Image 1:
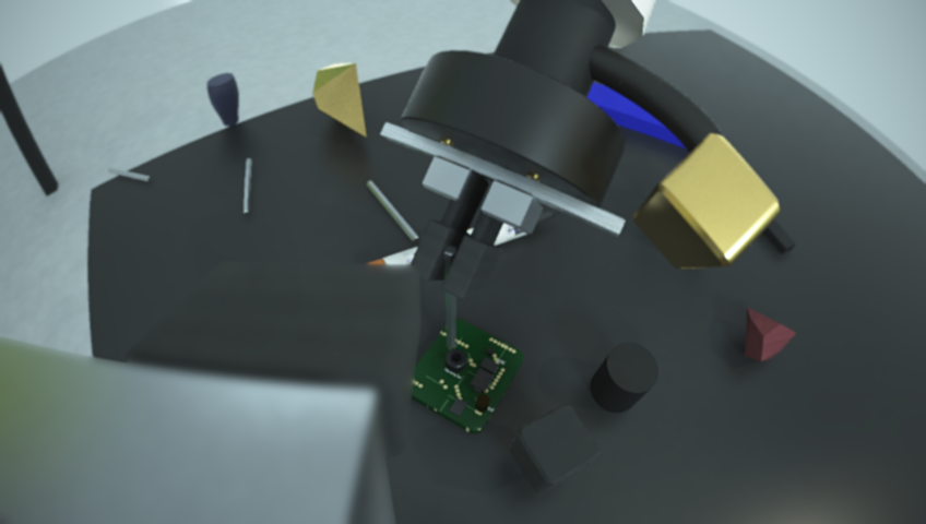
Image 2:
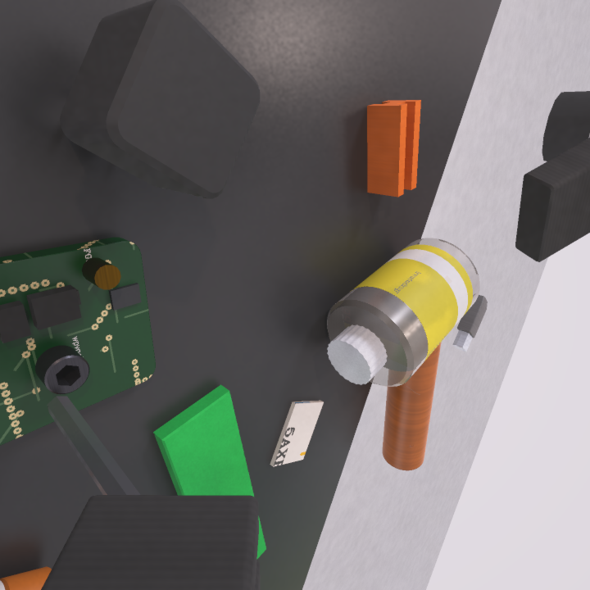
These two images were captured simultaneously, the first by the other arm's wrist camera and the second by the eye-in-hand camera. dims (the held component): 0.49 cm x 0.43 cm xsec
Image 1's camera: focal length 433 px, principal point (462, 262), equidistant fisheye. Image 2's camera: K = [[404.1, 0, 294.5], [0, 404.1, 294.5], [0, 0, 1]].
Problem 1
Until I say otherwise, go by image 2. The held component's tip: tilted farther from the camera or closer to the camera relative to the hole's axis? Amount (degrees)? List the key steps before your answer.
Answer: If it were straight, the held component would be seen about 35° from end-on
It's seen about 39° from end-on
Its rear end leans 39 - 35 = 4° farther from the camera, so its tip points closer to the camera
=> closer, 4°

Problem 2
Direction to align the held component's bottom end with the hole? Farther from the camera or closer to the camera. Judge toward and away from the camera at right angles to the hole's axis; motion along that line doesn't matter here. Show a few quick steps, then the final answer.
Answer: Image 2: tip at (57, 403), hole at (68, 375)
Image 1: tip at (451, 344), hole at (456, 357)
Let g be the gap along the axis, d the offset away from image 2's camera, and s the offset to the right in image 2
s ≈ -5.3 mm
In image 2 it looks 3.7 mm out along the axis: 0.54 g + 0.84 d + 0.04 s = 3.7
In image 1 it looks -2.9 mm across the axis (right is positive): -1.0 d - 0.1 s = -2.9
Solving: g = 1.9 mm, d = 3.4 mm
=> closer

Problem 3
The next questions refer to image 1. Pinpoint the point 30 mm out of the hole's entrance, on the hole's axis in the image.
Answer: (460, 323)

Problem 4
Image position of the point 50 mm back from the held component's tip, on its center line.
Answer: (450, 274)

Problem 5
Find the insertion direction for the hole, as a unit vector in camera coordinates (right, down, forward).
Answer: [-0.07, 0.65, 0.76]

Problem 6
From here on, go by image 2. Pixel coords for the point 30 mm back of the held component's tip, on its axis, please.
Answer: (116, 487)

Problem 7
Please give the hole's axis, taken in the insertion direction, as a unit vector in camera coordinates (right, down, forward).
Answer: [-0.73, -0.28, 0.63]

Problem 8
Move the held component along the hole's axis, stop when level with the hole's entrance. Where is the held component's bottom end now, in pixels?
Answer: (55, 400)

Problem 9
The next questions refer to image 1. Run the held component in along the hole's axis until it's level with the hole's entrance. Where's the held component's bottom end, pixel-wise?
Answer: (451, 346)
